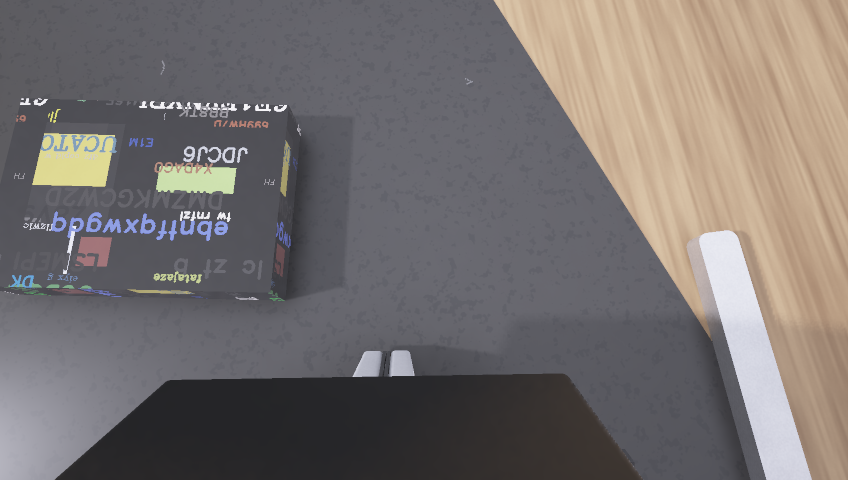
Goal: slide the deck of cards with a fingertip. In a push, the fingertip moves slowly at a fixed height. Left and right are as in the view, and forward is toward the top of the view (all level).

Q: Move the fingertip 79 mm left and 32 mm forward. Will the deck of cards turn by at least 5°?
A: No
